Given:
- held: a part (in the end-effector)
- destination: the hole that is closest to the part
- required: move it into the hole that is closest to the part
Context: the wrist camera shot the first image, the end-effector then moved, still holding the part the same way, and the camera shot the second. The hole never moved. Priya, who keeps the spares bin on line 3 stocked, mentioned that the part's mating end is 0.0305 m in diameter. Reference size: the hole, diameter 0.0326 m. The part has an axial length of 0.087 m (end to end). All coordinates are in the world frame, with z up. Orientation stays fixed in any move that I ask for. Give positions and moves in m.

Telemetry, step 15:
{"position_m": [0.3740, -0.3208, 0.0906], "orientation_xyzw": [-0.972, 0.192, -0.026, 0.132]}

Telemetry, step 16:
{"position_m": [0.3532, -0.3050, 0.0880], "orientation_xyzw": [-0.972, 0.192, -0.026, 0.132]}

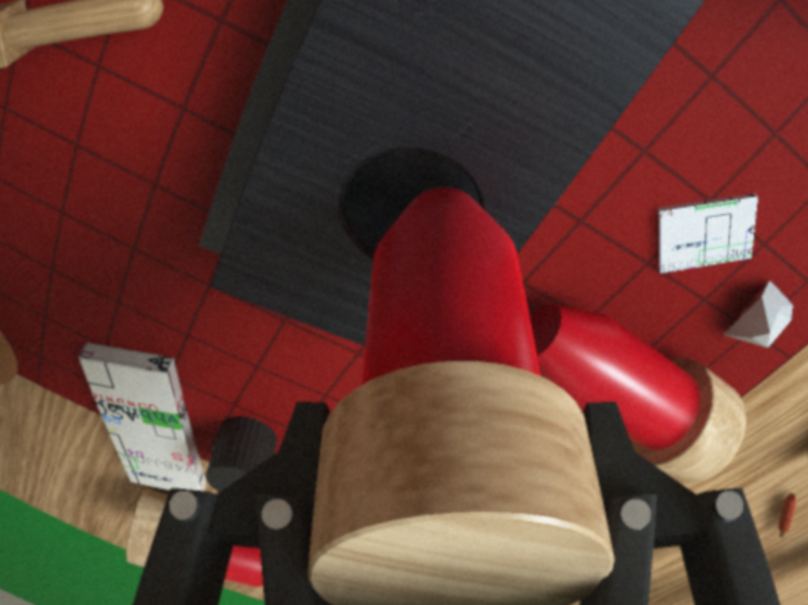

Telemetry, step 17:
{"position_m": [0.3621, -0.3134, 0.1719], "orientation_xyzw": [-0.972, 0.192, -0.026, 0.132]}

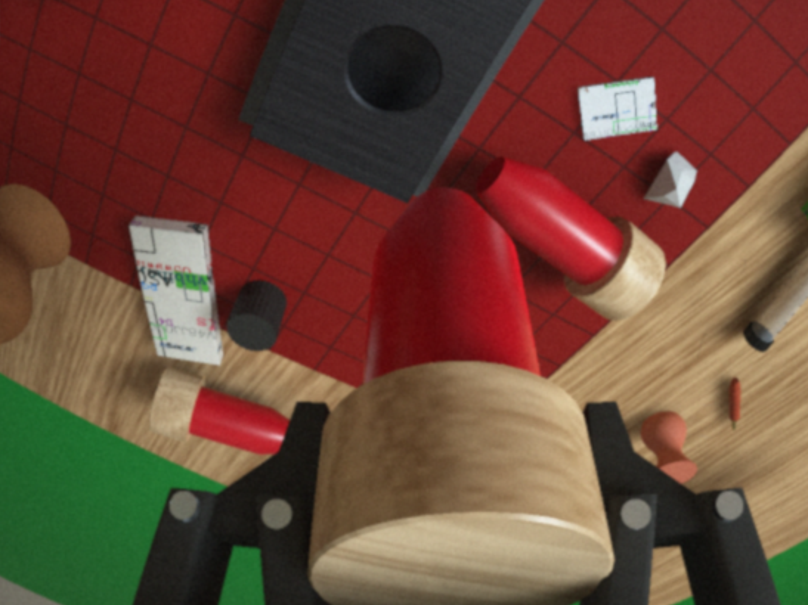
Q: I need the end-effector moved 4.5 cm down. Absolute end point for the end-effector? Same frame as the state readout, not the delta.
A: [0.3621, -0.3134, 0.1269]
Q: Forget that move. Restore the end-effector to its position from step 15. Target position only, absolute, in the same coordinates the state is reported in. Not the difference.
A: [0.3740, -0.3208, 0.0906]
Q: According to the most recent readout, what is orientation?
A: [-0.972, 0.192, -0.026, 0.132]
